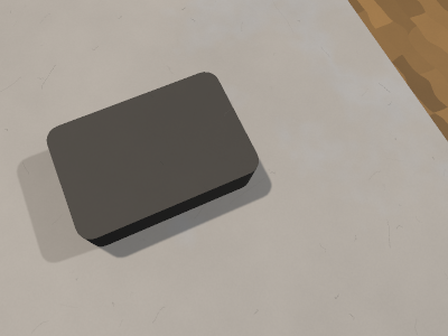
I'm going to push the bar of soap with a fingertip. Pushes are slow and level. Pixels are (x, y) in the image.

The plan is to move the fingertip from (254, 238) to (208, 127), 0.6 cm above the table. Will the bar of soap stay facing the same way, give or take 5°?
No.
